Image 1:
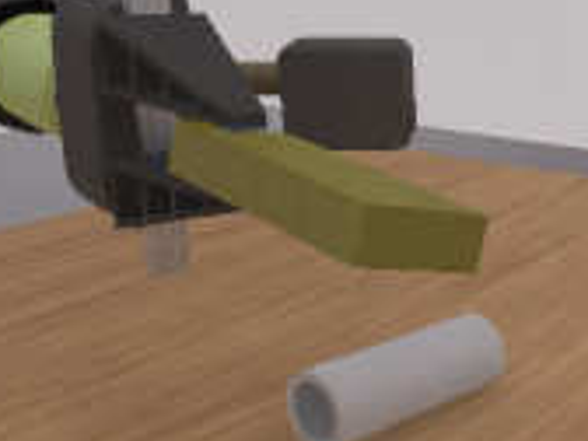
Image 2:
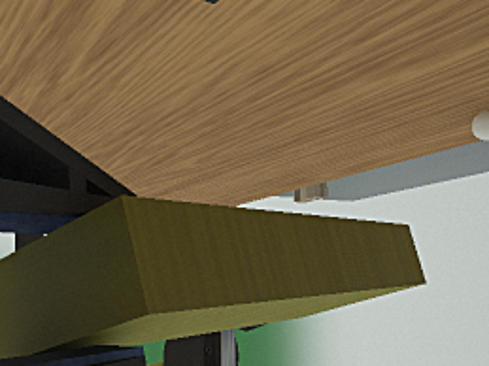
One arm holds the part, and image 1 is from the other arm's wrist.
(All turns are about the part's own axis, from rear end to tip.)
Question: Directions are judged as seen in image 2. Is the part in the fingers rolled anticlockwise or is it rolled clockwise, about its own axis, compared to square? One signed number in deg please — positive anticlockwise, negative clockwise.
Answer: 13
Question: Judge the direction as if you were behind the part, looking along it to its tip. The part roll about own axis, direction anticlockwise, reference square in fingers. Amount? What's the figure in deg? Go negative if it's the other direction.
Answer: 13
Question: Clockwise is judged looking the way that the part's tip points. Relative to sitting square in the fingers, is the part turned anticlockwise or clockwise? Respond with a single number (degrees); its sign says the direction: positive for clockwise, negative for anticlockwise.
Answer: -13
